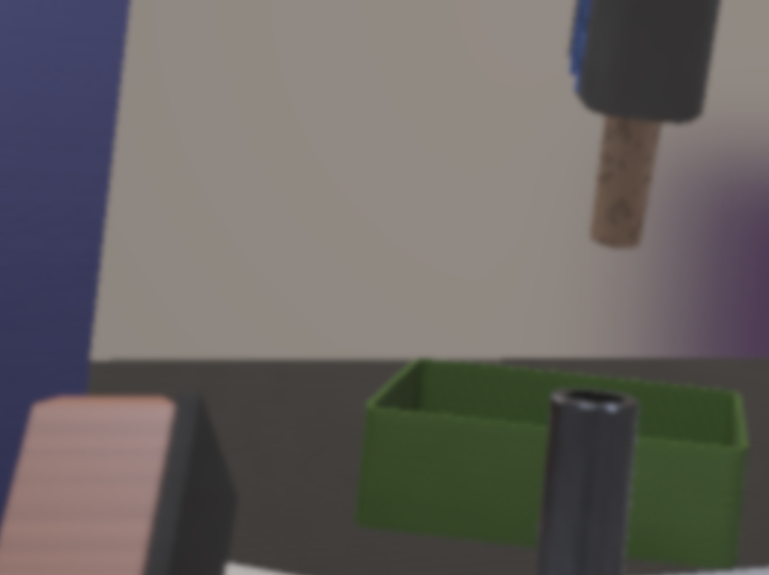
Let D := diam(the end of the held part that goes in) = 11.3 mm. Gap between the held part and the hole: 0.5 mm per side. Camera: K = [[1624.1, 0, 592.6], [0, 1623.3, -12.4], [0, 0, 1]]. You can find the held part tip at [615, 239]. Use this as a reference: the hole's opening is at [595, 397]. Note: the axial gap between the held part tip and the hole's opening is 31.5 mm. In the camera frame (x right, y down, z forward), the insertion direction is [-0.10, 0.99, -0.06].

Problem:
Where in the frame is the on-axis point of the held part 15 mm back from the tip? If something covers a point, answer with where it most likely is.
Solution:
[625, 168]

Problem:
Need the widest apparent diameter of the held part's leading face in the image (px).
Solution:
52

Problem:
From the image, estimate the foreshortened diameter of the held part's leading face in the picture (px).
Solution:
18

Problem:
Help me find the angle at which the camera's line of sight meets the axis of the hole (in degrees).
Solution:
79

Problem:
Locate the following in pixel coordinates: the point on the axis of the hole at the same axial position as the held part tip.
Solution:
[610, 239]

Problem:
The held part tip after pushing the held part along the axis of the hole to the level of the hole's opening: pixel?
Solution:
[600, 397]

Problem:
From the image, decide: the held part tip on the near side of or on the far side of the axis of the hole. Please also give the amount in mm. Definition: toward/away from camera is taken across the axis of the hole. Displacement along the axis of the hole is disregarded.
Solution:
Unclear from this view: somewhere between 5 mm to the near side and 8 mm to the far side. I'd look again from closer, or from another side.

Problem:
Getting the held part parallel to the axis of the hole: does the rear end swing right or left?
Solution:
Left

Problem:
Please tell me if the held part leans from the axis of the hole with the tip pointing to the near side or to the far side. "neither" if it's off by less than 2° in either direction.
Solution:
Far side

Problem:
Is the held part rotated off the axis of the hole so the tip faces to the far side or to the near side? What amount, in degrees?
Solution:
15° to the far side
